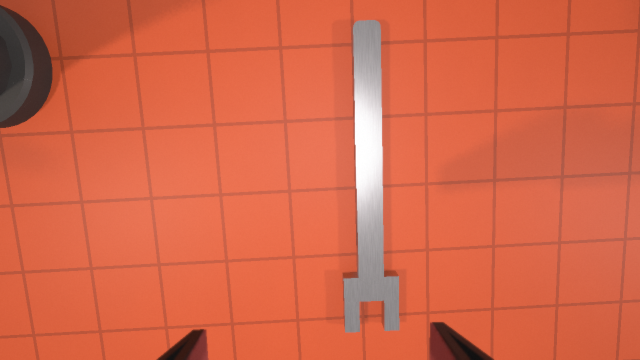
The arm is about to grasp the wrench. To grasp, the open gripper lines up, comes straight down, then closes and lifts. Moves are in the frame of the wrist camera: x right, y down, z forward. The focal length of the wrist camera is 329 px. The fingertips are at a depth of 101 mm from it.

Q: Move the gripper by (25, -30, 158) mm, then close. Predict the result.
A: It's held firmly, and lifts cleanly.
